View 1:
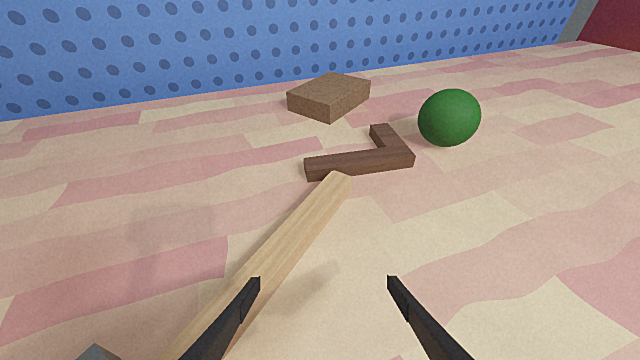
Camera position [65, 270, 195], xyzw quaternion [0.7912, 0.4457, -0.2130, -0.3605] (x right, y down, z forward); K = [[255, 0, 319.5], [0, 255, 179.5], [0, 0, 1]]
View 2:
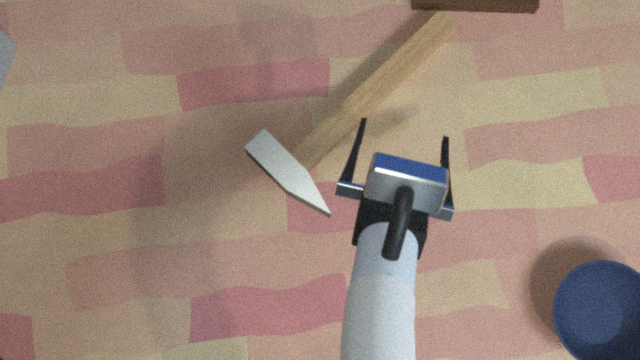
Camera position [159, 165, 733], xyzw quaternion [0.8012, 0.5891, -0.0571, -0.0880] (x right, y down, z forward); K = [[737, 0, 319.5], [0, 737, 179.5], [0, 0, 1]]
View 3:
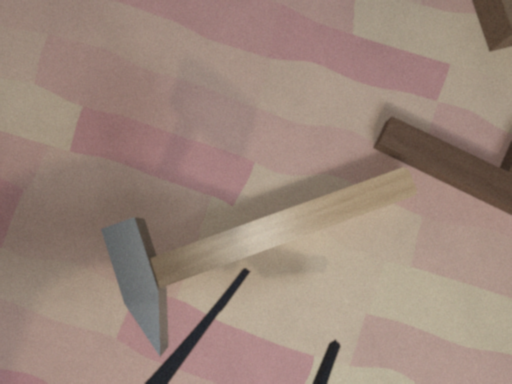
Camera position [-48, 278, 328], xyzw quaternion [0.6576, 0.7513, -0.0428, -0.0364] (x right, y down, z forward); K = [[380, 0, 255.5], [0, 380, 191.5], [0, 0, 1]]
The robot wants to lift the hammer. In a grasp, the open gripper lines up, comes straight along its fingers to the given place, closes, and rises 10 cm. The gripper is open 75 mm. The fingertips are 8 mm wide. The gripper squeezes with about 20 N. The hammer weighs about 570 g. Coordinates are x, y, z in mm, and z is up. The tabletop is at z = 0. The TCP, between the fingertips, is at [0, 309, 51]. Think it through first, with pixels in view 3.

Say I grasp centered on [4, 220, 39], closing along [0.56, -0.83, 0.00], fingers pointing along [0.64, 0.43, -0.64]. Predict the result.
Open fingertips: [123, 316] and [214, 270]
Their height above the table: 39 mm
Way in: clear.
Between the pads: nothing. They close 11 mm to the side of it.
Answer: The fingers miss it, and close on air.
